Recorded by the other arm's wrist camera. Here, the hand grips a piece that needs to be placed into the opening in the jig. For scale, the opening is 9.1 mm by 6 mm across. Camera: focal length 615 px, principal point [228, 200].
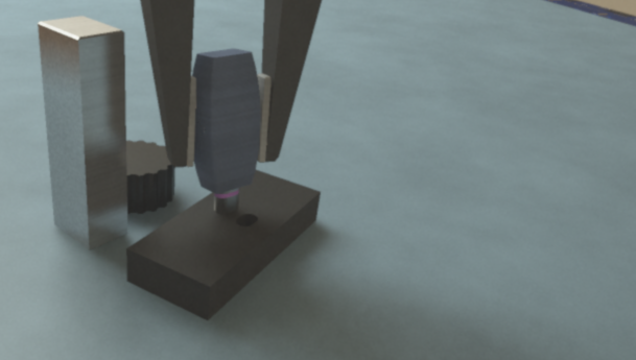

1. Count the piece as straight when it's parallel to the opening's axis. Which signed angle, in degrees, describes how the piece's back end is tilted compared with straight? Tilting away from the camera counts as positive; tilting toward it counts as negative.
+6°

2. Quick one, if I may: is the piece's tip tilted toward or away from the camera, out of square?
Toward

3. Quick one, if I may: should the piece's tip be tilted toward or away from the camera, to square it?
Away

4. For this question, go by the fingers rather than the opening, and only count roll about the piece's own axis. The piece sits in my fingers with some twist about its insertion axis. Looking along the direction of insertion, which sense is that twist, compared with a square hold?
Counterclockwise

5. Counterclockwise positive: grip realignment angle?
-18°

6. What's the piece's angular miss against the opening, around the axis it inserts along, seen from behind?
20 degrees clockwise

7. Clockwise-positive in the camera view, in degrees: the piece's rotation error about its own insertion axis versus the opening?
20°

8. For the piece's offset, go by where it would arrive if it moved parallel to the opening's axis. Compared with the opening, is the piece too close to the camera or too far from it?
Too far

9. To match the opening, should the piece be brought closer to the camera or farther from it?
Closer

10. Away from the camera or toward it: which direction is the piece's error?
Away from the camera.

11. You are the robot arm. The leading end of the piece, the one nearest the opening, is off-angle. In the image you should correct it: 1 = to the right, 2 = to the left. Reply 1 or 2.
2

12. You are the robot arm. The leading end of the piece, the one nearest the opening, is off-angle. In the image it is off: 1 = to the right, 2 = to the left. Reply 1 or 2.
1

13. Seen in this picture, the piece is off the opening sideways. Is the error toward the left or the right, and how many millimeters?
Toward the left, 7.2 mm

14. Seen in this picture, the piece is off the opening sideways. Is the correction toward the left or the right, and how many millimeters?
Toward the right, 7.2 mm

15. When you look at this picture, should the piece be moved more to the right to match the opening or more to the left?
right
